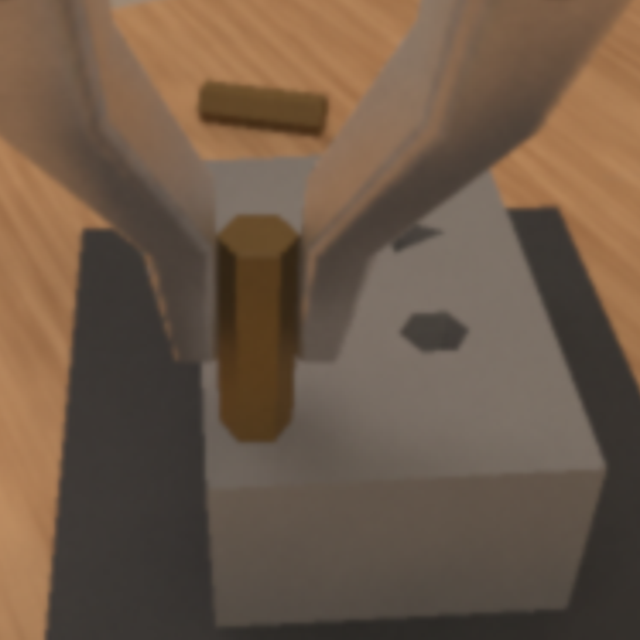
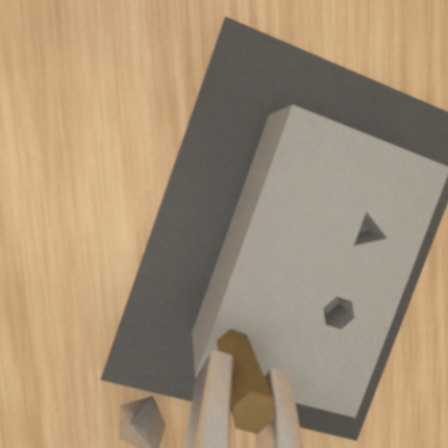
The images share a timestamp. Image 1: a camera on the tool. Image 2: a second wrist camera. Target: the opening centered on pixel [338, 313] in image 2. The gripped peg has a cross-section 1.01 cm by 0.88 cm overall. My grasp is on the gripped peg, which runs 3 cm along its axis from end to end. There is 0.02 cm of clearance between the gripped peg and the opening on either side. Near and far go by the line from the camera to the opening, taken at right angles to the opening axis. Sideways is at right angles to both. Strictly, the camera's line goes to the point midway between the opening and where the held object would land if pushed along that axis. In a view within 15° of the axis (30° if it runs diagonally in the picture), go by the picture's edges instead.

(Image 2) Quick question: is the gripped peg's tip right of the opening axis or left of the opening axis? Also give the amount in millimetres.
31.1 mm left

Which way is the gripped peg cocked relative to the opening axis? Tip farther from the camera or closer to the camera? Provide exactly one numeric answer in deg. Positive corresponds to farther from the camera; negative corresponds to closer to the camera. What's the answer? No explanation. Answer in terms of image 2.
-1

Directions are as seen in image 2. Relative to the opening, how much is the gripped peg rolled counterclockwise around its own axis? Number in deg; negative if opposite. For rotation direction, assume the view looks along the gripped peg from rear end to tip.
-3
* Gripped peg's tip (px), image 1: (255, 420)
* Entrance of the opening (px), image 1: (434, 331)
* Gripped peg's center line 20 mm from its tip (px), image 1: (257, 304)
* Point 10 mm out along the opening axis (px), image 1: (441, 276)
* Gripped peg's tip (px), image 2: (232, 345)
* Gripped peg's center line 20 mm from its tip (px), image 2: (245, 385)
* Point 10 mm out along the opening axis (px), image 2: (353, 327)
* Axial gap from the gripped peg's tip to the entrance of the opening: 0.3 mm
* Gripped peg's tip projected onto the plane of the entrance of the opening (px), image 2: (232, 344)
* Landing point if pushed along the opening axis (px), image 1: (255, 422)
